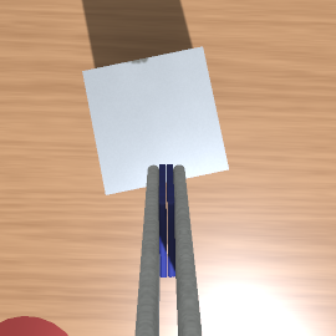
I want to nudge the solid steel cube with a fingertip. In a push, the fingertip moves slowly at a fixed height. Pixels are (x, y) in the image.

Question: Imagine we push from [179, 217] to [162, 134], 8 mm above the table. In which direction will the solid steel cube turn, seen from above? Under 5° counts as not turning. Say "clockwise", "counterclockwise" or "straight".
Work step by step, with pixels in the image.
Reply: In the image, it goes mostly up.
The center of mass is at [156, 112]. Projected to the push's height, it's at [157, 108].
The push's line passes through the center of mass.
Pushing up, through the center of mass, slides it with almost no turn.
Answer: straight
